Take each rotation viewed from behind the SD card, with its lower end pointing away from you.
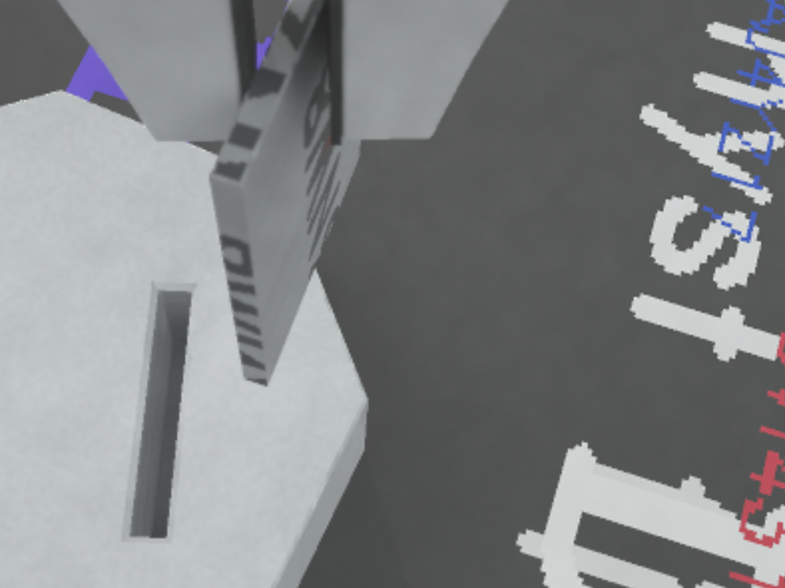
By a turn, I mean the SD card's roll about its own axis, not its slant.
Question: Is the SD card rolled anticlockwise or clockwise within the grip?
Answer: clockwise
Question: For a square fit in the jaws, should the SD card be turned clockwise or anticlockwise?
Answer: anticlockwise
